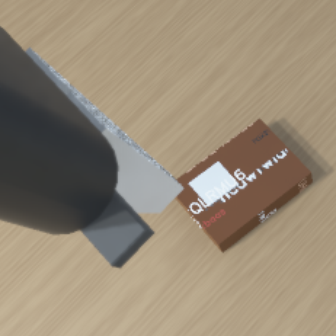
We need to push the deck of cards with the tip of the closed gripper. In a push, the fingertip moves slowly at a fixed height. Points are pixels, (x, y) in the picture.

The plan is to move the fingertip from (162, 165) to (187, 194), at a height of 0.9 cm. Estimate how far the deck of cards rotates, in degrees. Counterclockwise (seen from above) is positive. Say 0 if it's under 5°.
15
